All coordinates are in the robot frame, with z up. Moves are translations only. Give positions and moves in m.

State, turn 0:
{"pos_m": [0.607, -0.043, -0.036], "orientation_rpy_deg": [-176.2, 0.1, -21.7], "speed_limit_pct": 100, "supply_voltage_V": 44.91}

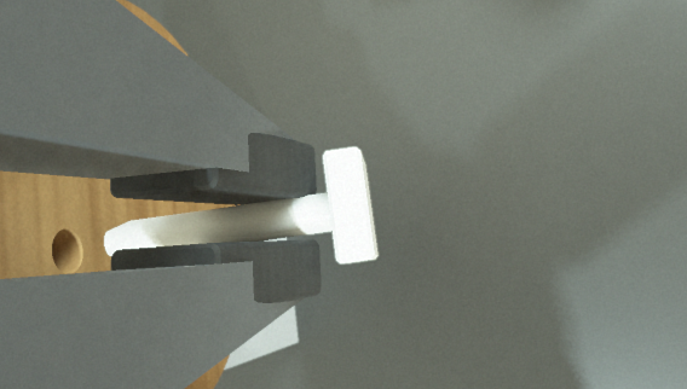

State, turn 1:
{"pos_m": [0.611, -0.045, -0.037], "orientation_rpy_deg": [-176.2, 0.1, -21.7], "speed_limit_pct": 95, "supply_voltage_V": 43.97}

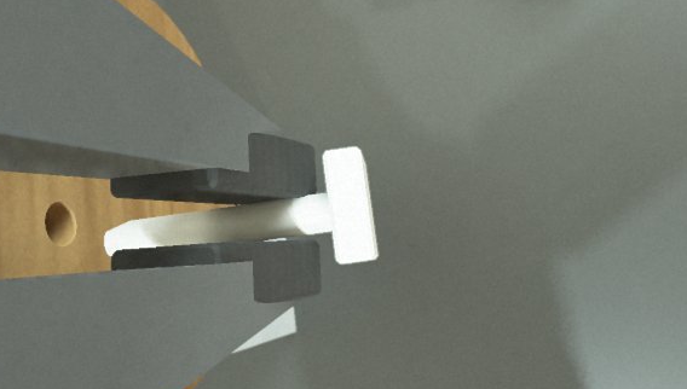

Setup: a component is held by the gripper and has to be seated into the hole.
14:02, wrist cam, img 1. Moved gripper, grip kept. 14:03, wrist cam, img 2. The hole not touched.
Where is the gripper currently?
[0.611, -0.045, -0.037]
